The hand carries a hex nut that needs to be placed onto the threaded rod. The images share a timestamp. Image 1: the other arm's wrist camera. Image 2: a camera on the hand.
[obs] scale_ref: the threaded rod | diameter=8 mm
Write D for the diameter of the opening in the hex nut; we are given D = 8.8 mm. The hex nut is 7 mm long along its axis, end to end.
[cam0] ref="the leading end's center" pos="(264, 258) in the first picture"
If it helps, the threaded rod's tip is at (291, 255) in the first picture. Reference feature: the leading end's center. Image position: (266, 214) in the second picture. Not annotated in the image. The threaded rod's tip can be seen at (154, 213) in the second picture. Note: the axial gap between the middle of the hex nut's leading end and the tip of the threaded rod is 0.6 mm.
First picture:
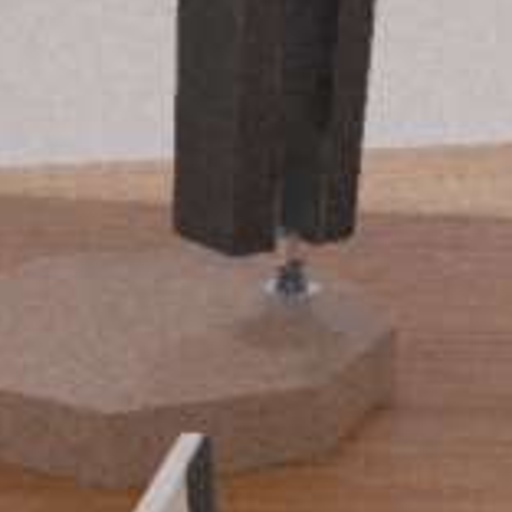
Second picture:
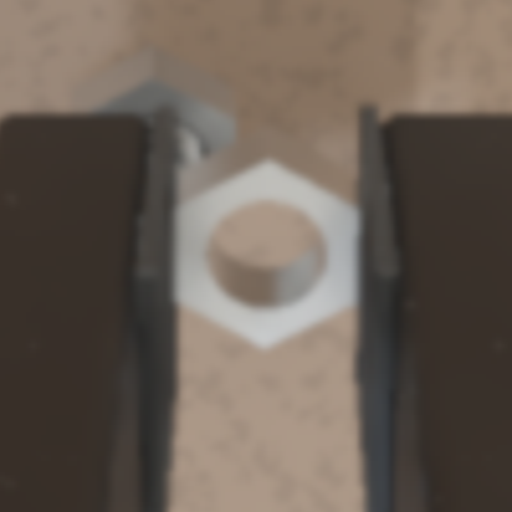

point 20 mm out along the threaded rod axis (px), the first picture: (291, 172)
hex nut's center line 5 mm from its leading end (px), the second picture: (266, 244)
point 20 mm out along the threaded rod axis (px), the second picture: (156, 351)
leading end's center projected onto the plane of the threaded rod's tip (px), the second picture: (266, 211)
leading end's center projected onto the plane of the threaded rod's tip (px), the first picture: (264, 261)

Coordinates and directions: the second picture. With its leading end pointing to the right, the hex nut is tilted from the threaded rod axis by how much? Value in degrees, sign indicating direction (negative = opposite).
+3
